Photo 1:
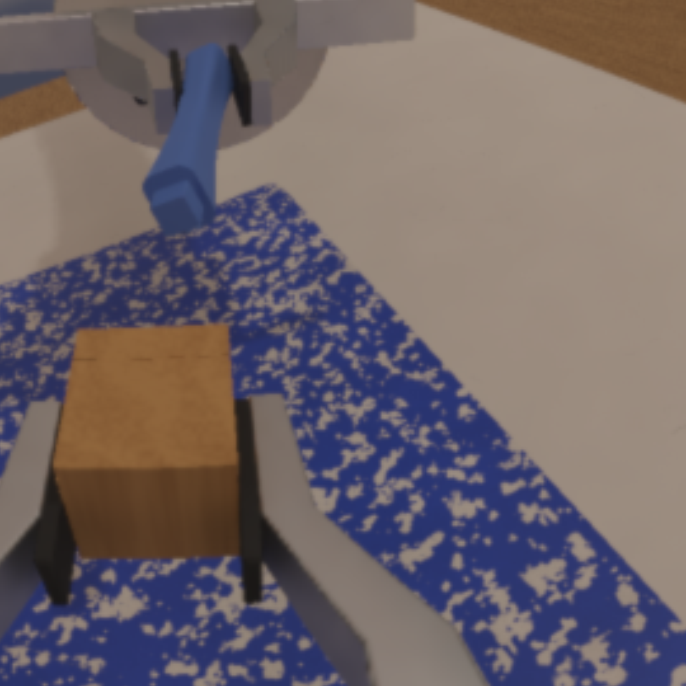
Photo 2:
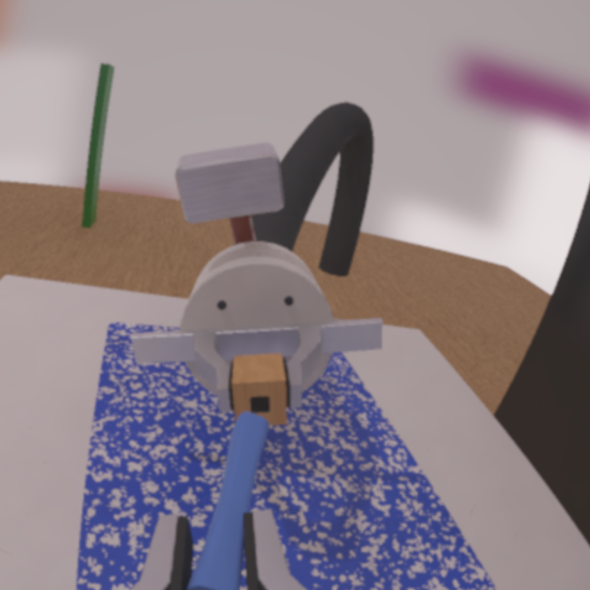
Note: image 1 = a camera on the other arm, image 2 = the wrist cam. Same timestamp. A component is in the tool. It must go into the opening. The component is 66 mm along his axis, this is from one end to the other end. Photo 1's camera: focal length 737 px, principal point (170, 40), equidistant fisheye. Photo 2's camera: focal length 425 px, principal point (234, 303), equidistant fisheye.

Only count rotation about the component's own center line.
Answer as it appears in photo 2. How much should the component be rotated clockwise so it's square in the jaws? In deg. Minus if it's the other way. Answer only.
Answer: -23.3
